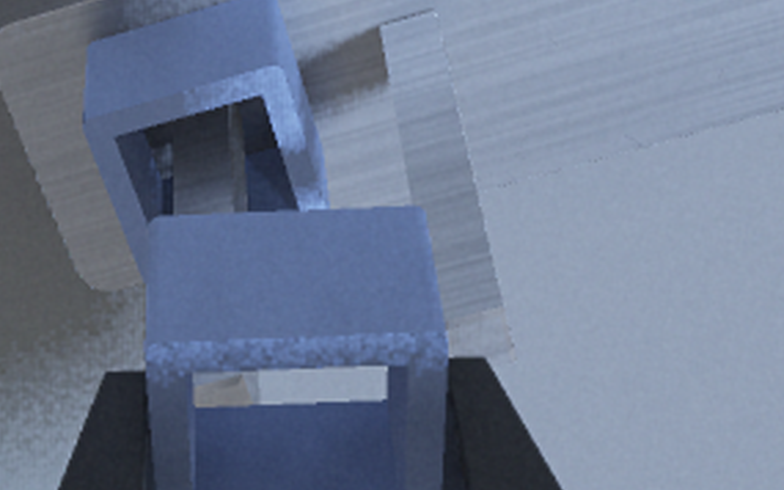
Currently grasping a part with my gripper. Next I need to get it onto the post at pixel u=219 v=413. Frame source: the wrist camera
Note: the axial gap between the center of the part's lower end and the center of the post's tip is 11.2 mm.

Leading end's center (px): (288, 324)
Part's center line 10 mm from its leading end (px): (293, 390)
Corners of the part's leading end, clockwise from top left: (147, 214), (426, 202), (418, 424), (163, 435)
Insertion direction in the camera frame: [-0.02, -0.67, 0.75]
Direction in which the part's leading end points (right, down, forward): [-0.01, -0.66, 0.75]
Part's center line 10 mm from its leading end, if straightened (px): (294, 390)
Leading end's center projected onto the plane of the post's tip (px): (283, 256)
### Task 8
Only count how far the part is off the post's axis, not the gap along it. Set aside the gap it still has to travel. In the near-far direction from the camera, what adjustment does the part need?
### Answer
Move it farther from the camera.
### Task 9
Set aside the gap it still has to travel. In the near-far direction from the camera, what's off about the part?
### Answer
It's too near the camera.
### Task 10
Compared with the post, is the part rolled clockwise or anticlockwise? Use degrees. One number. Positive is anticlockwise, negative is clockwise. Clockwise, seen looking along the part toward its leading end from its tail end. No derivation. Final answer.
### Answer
-15
